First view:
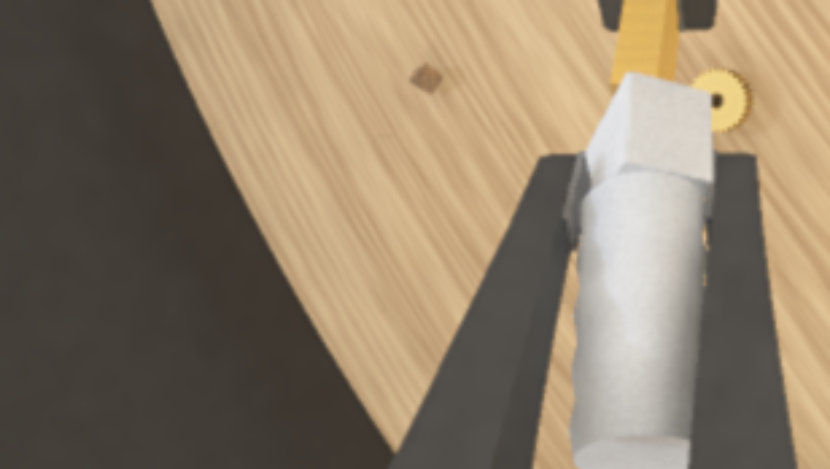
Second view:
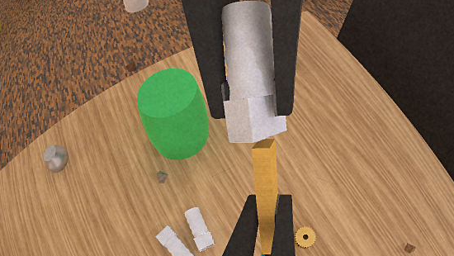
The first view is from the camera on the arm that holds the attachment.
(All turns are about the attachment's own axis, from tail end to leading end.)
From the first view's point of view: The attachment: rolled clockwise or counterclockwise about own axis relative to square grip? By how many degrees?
Clockwise, 28°
